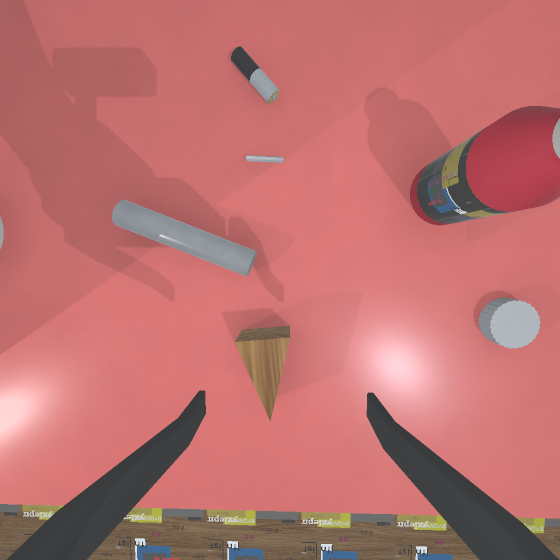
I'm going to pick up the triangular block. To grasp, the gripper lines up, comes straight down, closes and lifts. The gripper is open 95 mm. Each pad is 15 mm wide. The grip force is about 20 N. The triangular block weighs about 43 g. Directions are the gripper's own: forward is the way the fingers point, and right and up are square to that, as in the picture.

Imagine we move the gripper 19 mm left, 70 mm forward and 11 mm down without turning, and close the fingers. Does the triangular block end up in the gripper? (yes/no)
no
